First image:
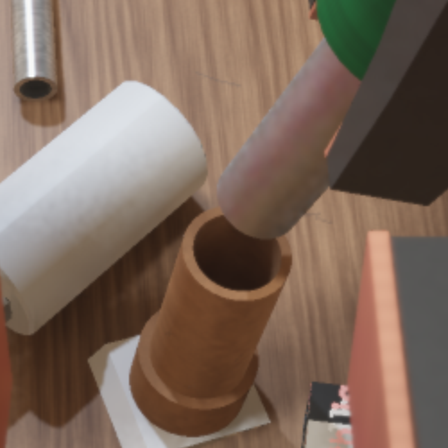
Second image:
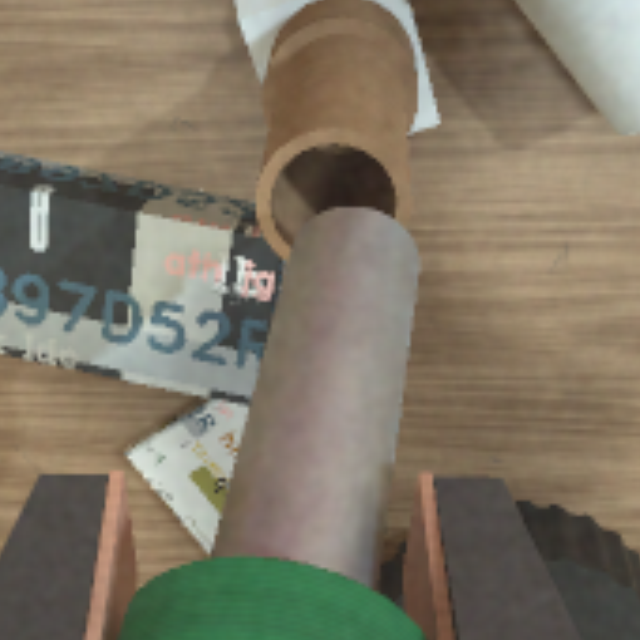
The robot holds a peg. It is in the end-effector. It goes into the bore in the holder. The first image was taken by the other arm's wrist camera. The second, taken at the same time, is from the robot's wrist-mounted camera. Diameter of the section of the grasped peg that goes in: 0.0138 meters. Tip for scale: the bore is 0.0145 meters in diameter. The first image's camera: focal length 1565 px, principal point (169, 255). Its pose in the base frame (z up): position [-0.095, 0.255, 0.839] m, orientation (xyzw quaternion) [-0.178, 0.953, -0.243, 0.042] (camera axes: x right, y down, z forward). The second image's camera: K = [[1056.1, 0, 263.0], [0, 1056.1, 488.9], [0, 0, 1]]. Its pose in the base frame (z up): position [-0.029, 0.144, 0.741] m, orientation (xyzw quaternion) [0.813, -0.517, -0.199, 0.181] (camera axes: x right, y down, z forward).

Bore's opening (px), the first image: (237, 252)
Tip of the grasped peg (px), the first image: (258, 199)
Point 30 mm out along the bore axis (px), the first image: (279, 142)
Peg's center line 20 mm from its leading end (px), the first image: (309, 136)
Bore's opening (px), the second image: (332, 205)
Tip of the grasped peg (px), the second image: (354, 262)
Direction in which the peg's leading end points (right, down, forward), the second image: [0.17, -0.74, 0.65]
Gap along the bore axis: 11 mm
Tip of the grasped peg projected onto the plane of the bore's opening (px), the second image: (355, 215)
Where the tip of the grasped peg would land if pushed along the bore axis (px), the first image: (243, 238)

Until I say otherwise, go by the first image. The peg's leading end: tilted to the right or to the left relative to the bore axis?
Left

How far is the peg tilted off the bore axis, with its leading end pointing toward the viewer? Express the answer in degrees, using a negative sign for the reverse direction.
-2

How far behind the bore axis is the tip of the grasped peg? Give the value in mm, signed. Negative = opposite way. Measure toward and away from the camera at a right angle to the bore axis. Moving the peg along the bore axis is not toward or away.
+3

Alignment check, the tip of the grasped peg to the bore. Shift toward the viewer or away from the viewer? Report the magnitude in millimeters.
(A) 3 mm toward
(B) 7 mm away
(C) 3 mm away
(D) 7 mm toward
A

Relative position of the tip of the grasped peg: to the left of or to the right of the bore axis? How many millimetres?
0 mm
